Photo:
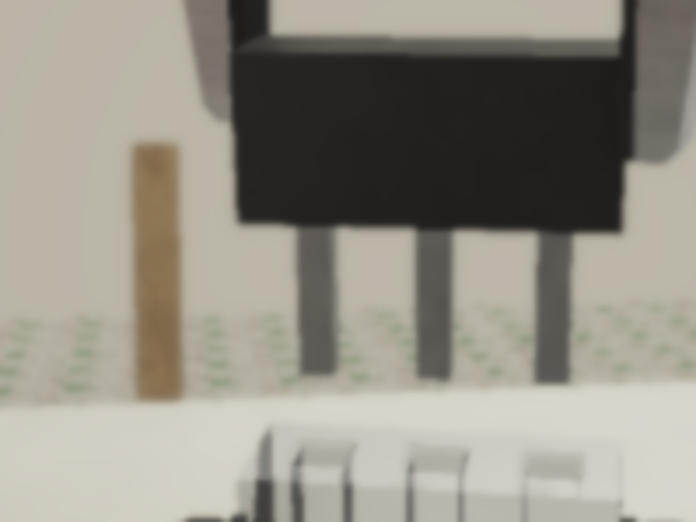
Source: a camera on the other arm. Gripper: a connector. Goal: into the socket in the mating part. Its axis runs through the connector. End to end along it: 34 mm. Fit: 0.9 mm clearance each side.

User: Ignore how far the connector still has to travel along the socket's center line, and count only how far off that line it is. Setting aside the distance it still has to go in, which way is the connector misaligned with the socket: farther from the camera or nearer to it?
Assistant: Farther

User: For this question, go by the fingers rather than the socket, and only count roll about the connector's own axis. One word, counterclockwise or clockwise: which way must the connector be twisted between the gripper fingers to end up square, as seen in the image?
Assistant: clockwise

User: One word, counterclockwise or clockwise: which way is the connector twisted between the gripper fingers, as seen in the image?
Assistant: counterclockwise
